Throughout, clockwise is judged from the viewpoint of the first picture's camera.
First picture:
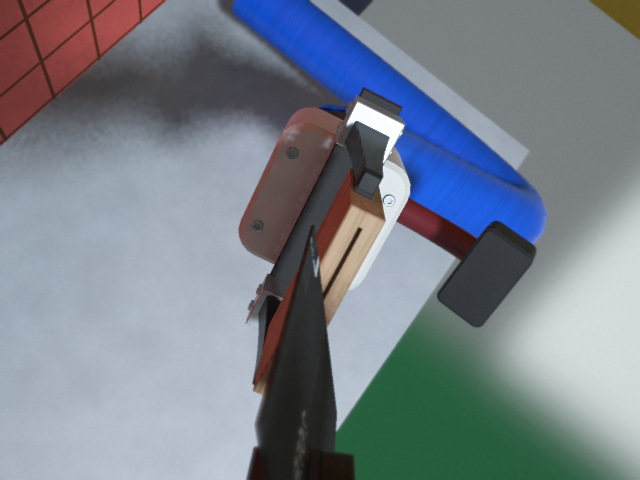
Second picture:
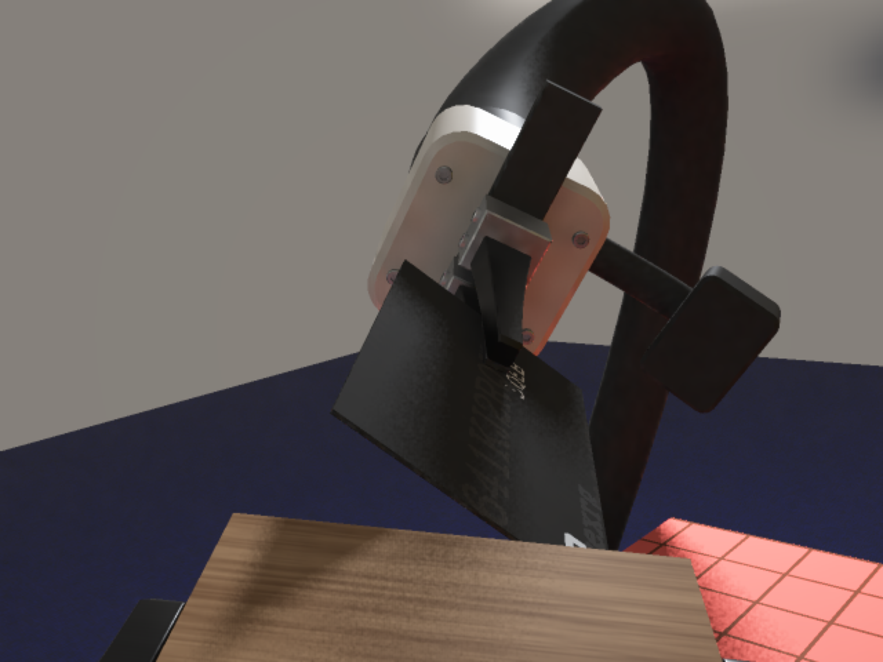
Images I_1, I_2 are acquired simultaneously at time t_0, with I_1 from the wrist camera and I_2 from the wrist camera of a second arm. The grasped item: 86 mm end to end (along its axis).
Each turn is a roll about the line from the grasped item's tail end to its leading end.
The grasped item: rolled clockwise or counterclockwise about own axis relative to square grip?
Counterclockwise
